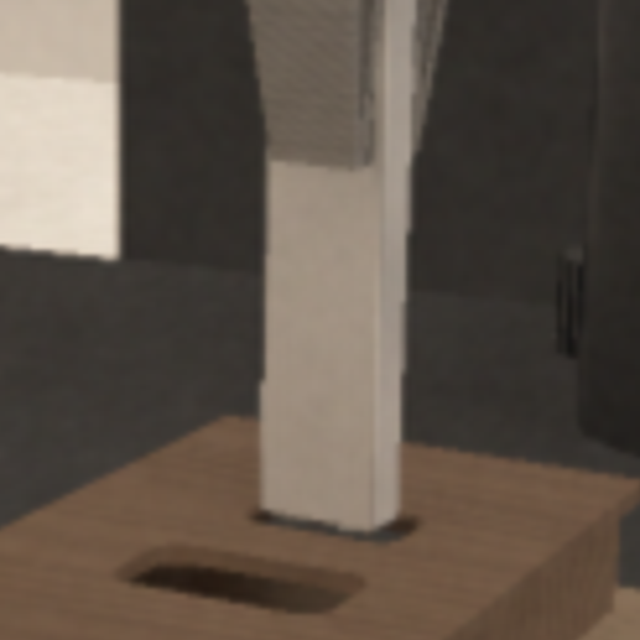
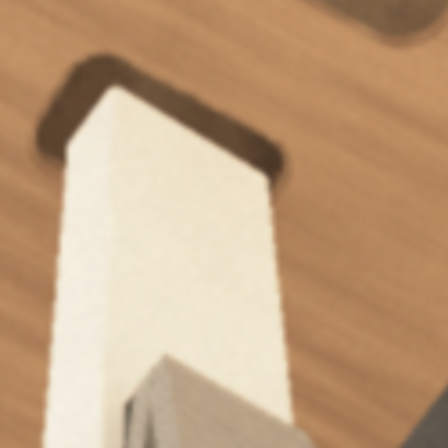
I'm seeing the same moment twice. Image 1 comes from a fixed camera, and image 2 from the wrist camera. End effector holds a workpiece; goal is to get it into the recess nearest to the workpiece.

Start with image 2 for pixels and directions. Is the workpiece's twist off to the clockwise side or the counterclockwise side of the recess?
clockwise
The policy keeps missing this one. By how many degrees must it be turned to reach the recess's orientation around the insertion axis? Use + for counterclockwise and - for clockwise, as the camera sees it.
4°
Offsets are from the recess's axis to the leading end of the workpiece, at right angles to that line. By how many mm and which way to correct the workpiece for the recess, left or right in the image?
0.7 mm left
